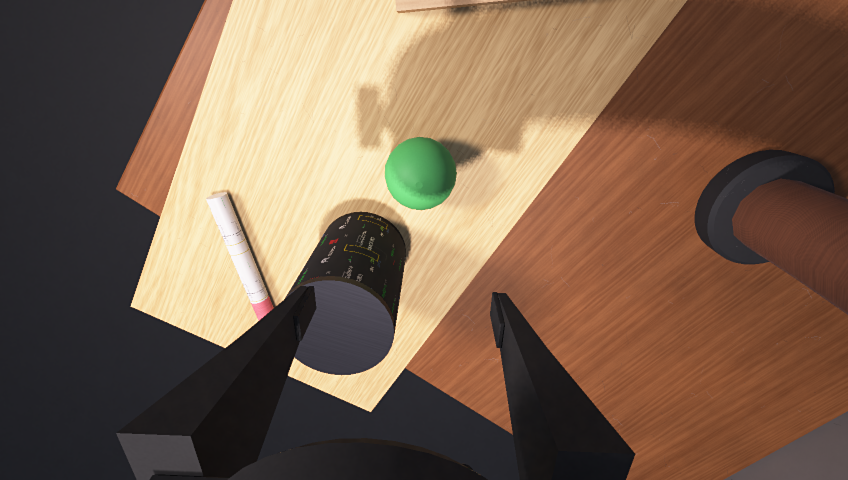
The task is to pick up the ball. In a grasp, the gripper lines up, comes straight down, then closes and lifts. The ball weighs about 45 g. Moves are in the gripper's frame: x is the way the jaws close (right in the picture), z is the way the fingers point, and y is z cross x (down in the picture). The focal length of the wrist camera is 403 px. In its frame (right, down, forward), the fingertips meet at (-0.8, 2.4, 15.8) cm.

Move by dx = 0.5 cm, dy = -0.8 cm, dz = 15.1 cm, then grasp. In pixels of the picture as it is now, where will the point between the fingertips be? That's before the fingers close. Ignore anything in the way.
(425, 172)

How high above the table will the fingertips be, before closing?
2.9 cm

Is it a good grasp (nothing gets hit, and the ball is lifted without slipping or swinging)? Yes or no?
Yes

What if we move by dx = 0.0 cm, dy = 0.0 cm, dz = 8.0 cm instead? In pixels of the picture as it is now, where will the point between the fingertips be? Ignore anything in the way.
(413, 220)

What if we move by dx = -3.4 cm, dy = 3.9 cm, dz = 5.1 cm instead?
(347, 305)
